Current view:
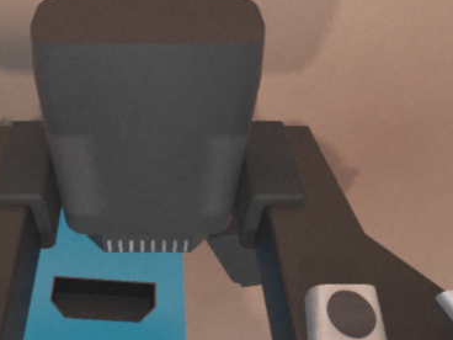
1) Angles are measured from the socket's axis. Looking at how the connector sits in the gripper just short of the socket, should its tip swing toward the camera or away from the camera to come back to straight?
Its tip should swing 2° away from the camera.
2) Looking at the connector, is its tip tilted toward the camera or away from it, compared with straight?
toward
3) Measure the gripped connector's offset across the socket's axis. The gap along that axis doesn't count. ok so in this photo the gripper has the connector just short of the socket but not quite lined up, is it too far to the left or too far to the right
too far to the right
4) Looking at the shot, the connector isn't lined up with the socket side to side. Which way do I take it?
Left
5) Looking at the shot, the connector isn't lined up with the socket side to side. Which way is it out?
Right
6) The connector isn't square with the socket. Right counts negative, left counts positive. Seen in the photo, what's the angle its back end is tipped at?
9°
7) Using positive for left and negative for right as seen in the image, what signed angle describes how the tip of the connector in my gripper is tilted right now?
-9°
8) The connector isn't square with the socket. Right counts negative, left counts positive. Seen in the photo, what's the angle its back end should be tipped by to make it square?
-9°
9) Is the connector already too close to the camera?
No
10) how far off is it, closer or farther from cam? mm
farther, 4 mm
